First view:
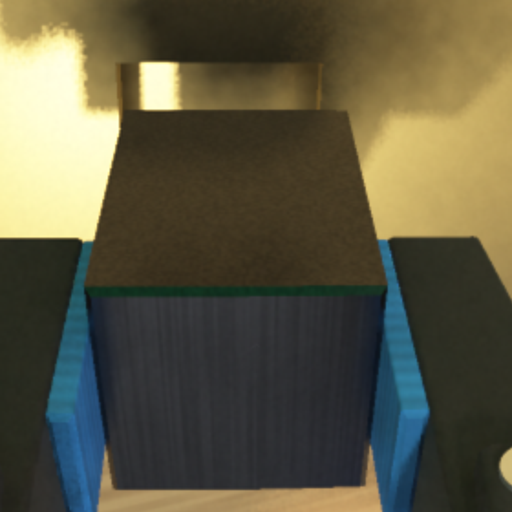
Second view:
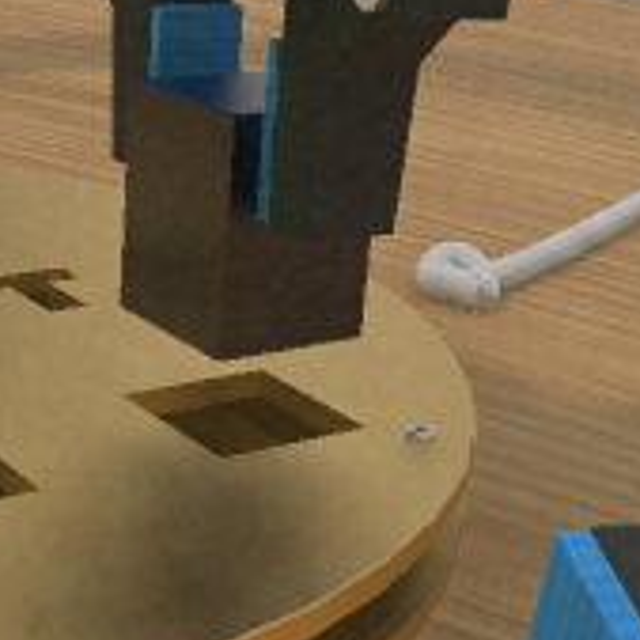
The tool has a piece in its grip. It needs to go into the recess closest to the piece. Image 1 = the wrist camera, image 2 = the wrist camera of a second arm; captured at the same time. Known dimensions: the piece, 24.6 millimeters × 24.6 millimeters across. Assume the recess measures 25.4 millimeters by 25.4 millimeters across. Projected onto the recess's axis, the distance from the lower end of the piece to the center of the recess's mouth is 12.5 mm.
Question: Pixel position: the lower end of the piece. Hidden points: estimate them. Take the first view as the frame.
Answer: (235, 202)
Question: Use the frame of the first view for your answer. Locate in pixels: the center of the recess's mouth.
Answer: (219, 154)
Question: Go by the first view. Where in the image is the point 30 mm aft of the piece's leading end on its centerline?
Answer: (236, 375)
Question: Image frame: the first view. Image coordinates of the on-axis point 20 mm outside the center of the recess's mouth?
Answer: (216, 240)
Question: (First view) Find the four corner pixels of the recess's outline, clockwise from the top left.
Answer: (115, 63), (322, 63), (313, 236), (127, 236)
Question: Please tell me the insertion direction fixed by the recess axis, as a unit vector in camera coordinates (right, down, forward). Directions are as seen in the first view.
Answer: [-0.09, -0.54, 0.84]
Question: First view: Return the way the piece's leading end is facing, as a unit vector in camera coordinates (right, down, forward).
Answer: [-0.09, -0.54, 0.84]
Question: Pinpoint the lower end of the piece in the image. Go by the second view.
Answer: (238, 324)
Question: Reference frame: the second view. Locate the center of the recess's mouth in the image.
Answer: (242, 410)
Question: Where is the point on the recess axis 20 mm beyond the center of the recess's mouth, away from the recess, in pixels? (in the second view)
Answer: (253, 277)
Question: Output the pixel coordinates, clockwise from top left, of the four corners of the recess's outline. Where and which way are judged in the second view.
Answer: (120, 394), (262, 369), (367, 427), (220, 458)
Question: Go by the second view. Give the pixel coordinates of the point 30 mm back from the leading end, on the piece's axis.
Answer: (253, 116)
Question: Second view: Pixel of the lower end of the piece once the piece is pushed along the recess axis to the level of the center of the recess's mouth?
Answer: (232, 406)
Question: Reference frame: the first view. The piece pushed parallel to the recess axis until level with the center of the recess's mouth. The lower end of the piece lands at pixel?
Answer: (235, 151)
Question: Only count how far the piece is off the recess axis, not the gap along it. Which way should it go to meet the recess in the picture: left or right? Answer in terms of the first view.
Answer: Left
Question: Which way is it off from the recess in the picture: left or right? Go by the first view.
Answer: Right
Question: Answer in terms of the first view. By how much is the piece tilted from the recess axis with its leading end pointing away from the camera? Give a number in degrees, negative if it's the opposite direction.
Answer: 0
